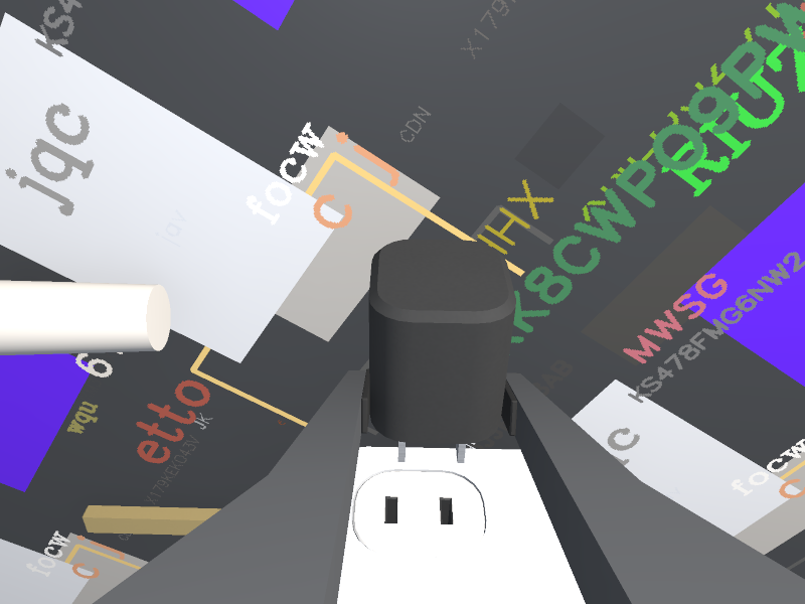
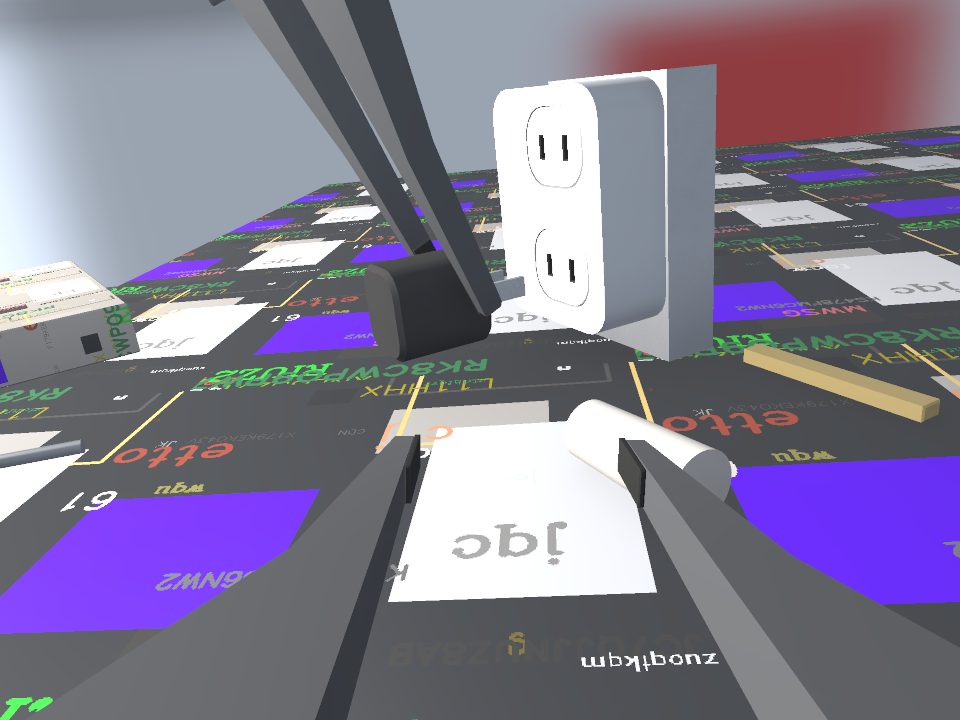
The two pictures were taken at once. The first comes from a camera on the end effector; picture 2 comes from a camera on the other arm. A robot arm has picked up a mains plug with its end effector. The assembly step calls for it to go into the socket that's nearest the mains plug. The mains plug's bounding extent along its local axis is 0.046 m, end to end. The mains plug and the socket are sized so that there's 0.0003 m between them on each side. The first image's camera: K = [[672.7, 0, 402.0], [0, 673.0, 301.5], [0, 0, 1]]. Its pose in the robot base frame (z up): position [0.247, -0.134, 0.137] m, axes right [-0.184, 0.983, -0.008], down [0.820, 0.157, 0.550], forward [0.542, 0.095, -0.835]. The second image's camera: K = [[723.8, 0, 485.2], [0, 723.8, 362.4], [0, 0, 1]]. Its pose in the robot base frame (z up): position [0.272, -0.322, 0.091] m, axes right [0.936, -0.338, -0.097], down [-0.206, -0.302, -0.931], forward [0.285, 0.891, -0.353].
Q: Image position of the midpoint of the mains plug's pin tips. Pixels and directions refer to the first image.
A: (430, 452)
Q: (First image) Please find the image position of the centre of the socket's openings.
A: (418, 510)
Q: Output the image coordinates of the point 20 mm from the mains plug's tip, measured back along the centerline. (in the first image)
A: (434, 382)
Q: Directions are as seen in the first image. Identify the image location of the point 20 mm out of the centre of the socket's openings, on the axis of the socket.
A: (421, 448)
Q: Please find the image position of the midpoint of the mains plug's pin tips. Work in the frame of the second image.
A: (513, 282)
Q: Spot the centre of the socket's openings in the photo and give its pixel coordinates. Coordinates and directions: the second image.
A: (560, 267)
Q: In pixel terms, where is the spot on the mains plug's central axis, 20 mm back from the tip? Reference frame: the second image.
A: (459, 295)
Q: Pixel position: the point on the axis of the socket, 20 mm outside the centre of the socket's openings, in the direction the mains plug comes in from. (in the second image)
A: (508, 280)
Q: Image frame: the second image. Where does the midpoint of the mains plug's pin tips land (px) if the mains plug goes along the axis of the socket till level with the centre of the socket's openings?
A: (557, 271)
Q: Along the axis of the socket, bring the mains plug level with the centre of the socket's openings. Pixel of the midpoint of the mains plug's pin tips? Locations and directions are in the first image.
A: (427, 504)
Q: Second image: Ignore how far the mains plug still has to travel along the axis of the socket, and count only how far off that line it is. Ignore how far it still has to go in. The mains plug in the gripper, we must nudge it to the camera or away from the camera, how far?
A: To the camera, 2.4 mm.
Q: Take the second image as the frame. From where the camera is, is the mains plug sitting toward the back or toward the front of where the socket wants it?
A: back
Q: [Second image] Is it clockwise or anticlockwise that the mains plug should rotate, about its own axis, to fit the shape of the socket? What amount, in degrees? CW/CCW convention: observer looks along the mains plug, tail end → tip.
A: 0°
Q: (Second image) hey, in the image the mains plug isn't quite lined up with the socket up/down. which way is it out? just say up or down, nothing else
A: down
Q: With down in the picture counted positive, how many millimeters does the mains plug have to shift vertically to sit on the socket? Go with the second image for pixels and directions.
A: -0.9 mm
